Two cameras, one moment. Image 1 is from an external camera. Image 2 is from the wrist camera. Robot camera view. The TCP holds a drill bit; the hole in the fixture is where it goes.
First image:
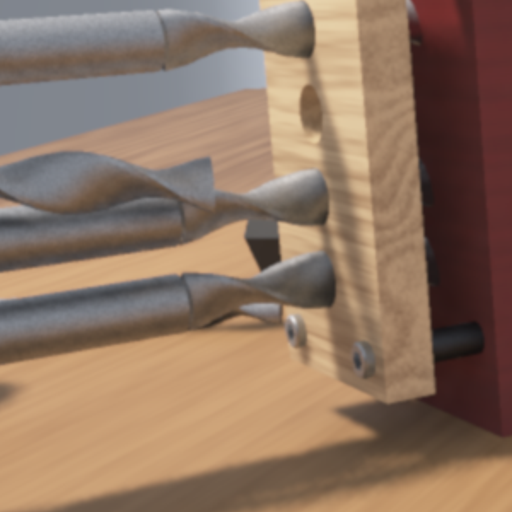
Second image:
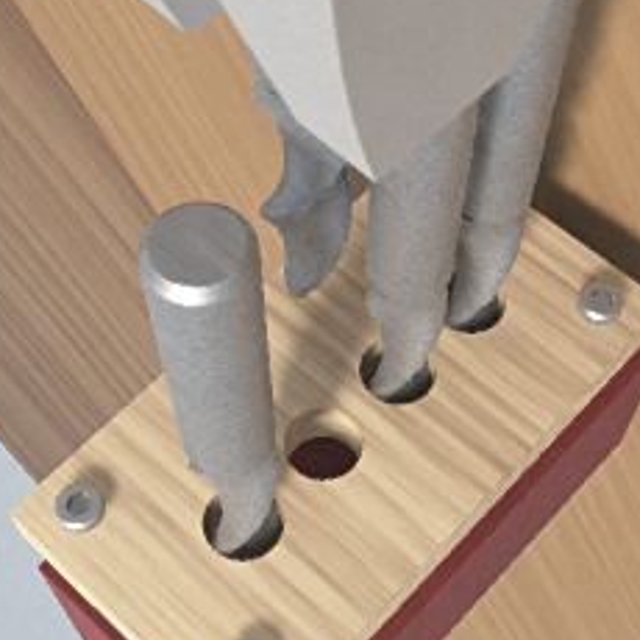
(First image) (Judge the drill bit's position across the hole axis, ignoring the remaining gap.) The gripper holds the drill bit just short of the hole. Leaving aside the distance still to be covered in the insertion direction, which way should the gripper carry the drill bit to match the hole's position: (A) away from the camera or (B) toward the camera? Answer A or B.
A
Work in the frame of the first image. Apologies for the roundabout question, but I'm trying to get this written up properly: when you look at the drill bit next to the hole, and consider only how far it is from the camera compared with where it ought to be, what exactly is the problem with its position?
It's too close to the camera
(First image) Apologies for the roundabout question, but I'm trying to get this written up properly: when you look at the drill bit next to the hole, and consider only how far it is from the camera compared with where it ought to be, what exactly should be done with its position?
Move it farther from the camera
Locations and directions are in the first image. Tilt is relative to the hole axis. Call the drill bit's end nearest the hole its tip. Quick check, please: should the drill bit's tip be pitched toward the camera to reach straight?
No
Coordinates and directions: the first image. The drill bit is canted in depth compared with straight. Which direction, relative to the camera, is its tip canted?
Toward the camera
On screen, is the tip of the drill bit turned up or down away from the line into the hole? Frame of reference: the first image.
down
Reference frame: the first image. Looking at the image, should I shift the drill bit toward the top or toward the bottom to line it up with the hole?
Shift it toward the top of the image.
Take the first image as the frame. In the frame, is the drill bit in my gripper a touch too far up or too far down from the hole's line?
down
